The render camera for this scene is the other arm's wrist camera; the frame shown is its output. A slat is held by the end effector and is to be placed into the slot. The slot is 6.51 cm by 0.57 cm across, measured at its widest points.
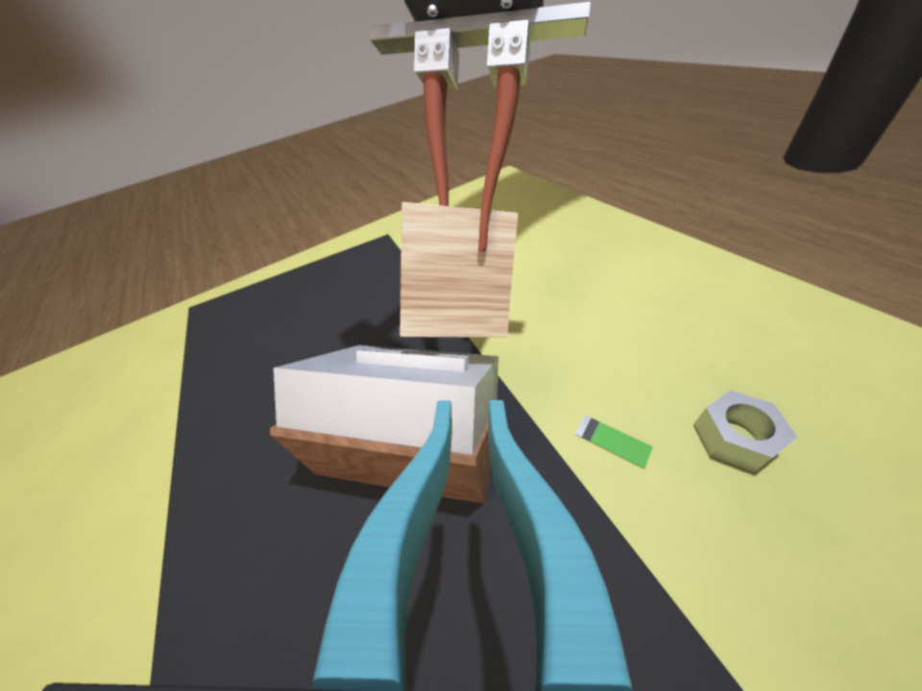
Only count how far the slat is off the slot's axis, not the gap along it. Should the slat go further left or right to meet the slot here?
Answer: left

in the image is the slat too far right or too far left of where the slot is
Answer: too far right

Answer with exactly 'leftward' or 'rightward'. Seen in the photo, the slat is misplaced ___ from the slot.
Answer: rightward

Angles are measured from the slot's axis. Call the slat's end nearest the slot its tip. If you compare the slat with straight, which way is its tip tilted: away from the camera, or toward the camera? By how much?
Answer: Away from the camera, 4.5 degrees
